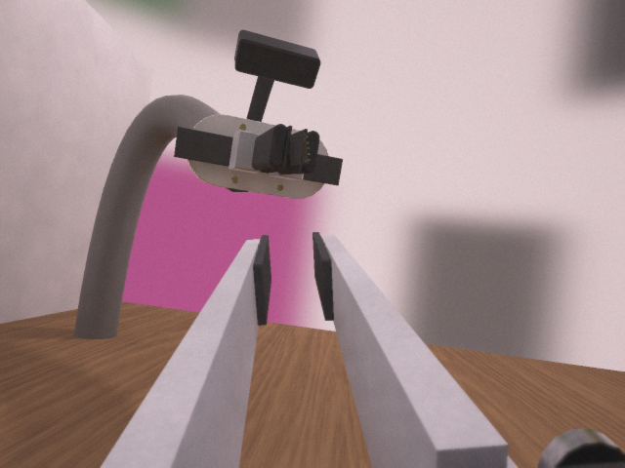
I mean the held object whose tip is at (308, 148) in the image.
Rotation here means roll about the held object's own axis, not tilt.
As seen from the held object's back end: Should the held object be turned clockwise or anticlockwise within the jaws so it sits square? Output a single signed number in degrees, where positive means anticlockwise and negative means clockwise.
15.0

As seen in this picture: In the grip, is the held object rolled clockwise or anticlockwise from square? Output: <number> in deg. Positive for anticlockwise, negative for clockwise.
15.0
